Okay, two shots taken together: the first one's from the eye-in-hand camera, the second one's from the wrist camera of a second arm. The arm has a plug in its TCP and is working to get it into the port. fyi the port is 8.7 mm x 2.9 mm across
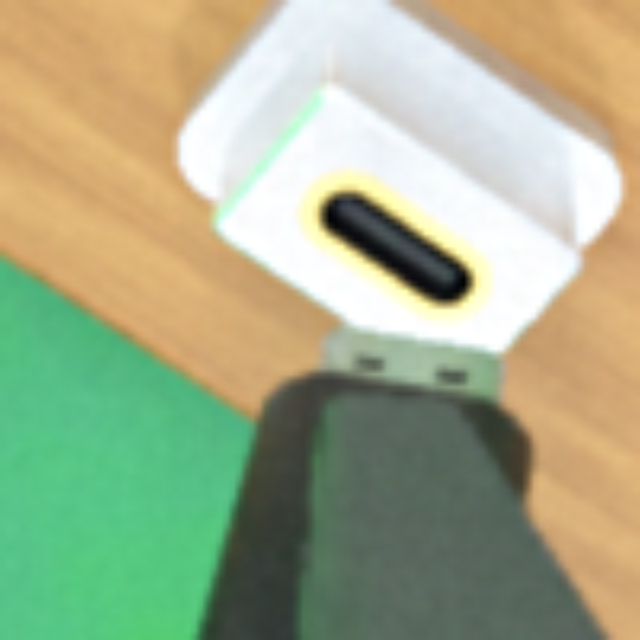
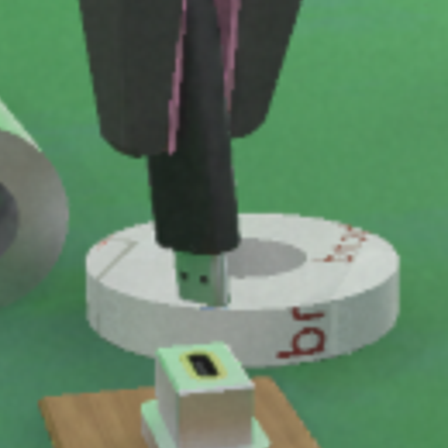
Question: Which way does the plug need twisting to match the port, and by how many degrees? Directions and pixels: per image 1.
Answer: Clockwise, 30.4°

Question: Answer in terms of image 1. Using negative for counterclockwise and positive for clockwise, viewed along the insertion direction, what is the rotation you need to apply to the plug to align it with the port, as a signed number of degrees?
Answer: +30.4°

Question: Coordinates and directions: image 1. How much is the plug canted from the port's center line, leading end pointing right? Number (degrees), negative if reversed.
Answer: 5.9

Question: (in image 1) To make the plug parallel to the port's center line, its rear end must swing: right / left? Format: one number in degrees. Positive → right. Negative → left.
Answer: 5.9

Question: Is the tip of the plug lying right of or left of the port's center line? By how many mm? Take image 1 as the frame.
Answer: right, 1.0 mm

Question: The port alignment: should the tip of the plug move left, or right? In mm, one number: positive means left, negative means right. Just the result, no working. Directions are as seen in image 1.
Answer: 1.0

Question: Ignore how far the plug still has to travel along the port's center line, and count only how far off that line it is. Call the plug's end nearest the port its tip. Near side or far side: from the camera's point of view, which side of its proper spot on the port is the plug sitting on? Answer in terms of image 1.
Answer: Far side

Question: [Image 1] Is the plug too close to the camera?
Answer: No.
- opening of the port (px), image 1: [396, 248]
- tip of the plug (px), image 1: [415, 355]
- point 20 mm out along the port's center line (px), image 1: [388, 471]
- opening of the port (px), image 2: [203, 365]
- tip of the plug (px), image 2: [204, 301]
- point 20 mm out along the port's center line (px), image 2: [201, 209]
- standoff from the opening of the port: 8.8 mm
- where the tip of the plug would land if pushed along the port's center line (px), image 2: [205, 369]
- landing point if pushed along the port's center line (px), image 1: [417, 262]
